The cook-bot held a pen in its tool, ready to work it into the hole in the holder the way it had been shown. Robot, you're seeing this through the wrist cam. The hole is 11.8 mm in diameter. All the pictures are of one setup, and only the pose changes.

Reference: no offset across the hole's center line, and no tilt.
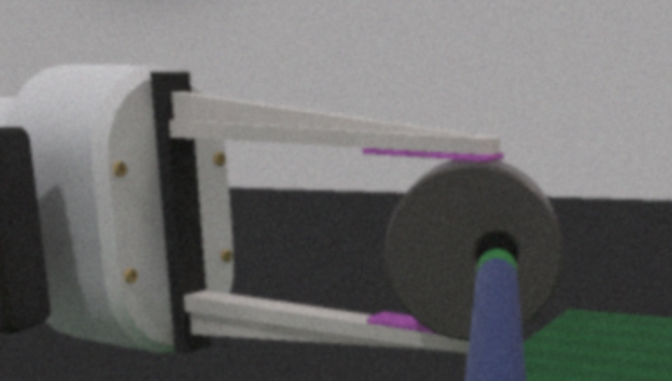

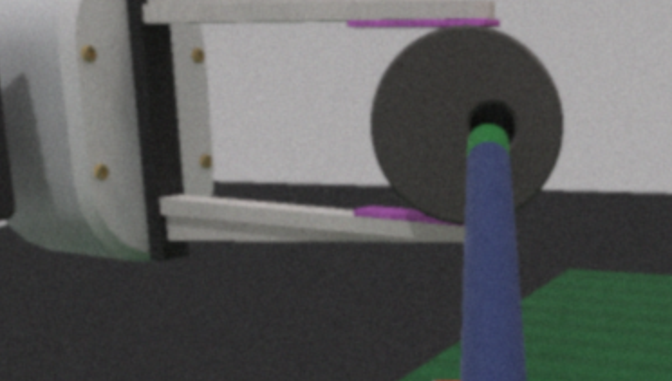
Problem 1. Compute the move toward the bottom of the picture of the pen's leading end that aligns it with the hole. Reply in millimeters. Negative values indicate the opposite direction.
-2.9
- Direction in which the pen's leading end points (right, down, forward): [-0.01, -0.53, 0.85]

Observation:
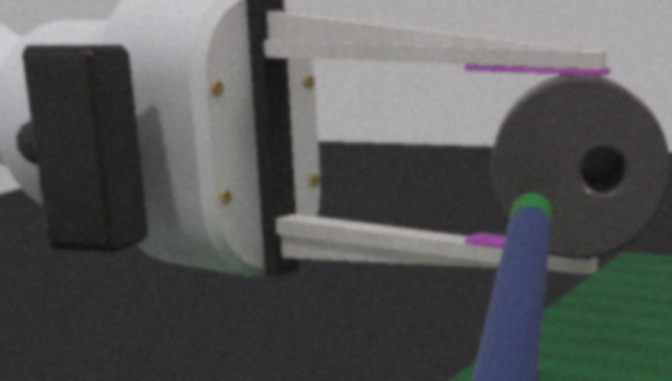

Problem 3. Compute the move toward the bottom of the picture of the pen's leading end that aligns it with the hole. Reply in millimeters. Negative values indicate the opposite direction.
-6.3
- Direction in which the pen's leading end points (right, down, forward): [0.08, -0.42, 0.91]

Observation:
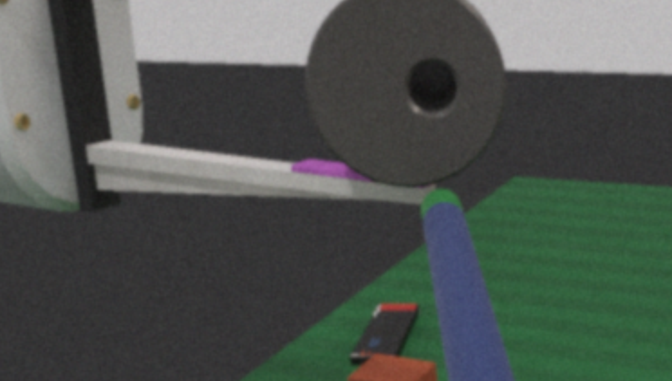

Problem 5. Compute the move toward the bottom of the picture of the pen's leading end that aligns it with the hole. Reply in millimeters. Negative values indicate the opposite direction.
-28.3
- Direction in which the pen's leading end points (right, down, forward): [-0.10, -0.42, 0.90]

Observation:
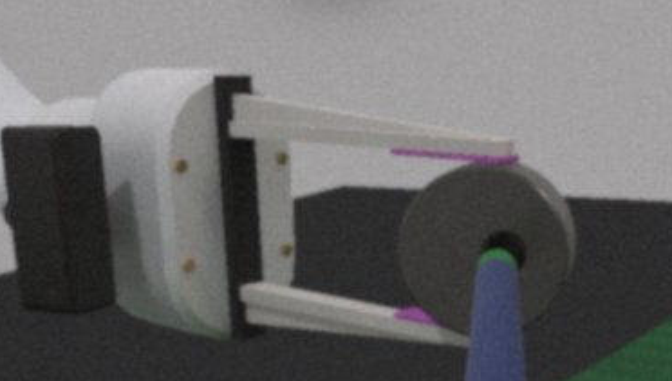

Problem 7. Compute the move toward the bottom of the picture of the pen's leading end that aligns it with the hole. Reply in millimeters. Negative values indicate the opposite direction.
1.0
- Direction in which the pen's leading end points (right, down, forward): [0.01, -0.31, 0.95]

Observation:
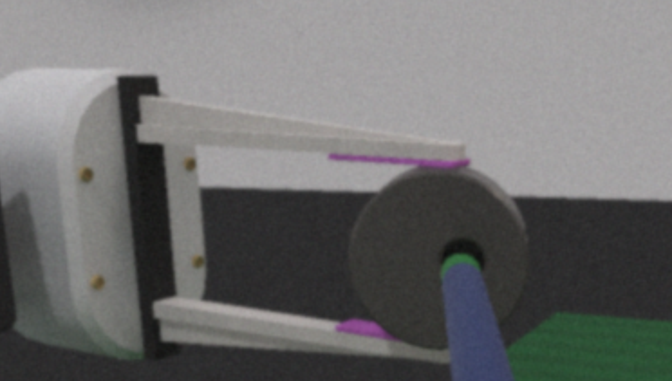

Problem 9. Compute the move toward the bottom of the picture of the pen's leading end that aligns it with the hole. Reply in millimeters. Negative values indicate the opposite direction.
0.1
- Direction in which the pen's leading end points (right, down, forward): [-0.06, -0.30, 0.95]

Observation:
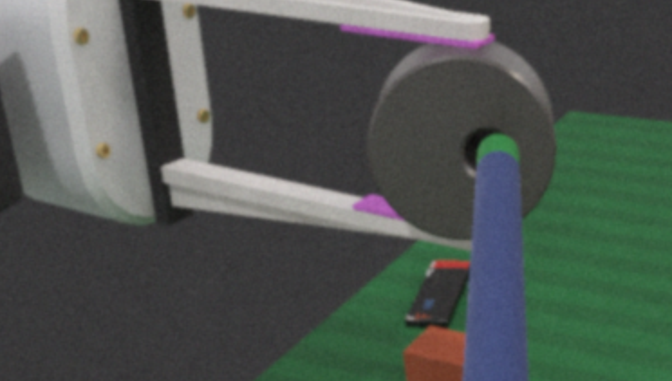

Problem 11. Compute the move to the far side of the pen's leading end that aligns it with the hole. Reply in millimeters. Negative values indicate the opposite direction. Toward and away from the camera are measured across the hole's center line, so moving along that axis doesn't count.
4.3
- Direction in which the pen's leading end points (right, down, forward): [0.01, -0.52, 0.86]

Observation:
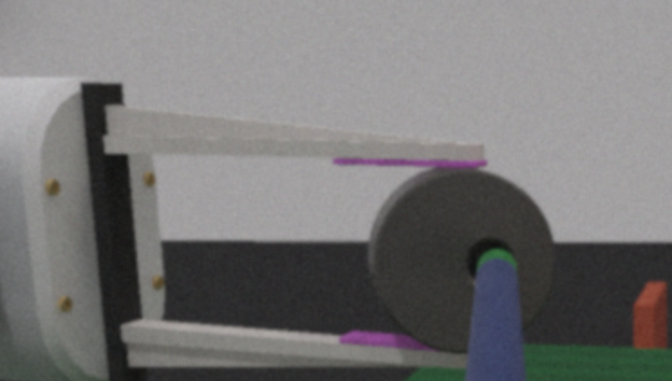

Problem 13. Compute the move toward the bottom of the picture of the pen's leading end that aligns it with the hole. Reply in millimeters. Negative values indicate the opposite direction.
0.2
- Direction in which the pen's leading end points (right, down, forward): [0.01, -0.31, 0.95]
